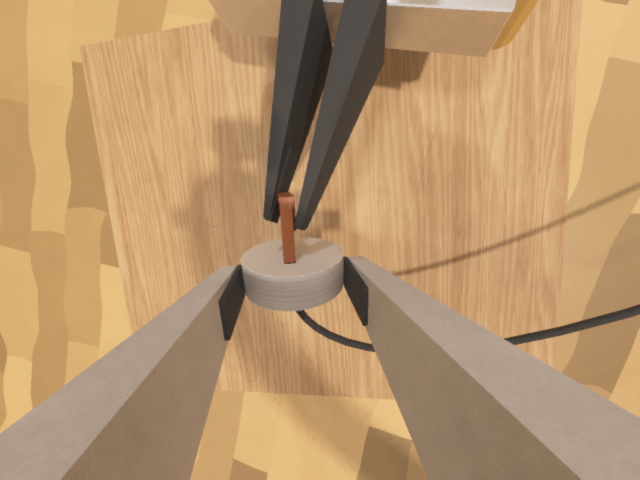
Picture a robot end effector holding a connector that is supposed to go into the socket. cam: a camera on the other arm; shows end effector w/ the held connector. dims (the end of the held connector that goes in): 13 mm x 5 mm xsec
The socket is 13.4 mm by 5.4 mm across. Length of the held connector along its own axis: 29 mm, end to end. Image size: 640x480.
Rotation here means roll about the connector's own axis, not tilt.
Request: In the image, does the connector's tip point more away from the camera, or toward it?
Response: Away
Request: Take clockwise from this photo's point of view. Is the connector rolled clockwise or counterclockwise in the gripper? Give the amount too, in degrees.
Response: Counterclockwise, 28 degrees
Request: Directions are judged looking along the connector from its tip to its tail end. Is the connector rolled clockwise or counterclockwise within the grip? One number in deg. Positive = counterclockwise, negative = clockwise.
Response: -28
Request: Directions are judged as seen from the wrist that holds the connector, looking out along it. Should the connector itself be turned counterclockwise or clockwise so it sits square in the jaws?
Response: Clockwise
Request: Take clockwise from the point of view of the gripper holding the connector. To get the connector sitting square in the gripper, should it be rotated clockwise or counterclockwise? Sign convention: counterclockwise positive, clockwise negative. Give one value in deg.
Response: -28
